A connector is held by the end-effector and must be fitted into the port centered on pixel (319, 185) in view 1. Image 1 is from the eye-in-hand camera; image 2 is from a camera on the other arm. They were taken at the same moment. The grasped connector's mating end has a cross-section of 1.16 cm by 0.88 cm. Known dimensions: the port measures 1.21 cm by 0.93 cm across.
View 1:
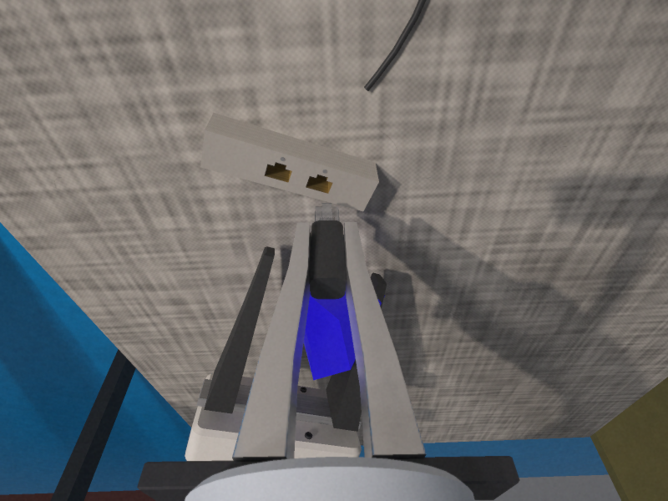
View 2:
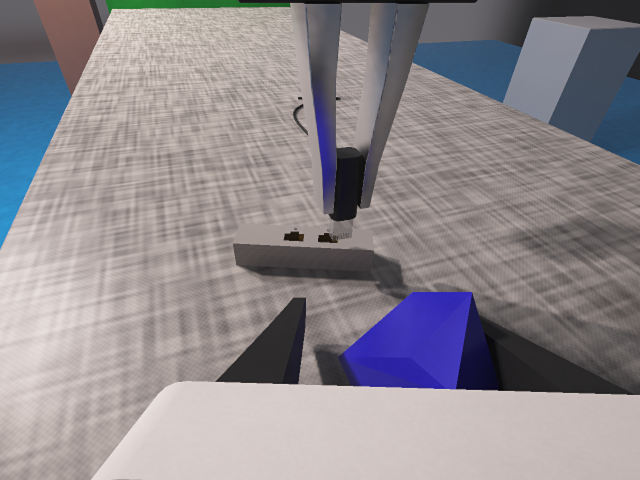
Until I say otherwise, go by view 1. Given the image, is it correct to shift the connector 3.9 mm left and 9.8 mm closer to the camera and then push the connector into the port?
No. Tilt the connector's tail end 3 deg farther from the camera, pivoting on its tip. Roll it 19 deg clockwise, as seen from its tail end. Then make that move, and guide it straight in.
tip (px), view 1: (326, 211)
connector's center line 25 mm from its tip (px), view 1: (327, 245)
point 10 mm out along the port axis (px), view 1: (318, 197)
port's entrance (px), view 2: (328, 238)
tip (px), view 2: (340, 236)
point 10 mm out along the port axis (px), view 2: (328, 225)
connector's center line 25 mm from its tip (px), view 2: (342, 198)
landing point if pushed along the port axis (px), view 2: (339, 248)
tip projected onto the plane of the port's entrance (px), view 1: (326, 200)
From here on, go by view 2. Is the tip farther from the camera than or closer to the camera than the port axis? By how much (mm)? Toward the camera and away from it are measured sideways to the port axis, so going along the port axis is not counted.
7.8 mm closer
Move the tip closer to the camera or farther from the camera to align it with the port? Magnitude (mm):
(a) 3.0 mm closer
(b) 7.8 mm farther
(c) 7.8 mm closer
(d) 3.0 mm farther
b
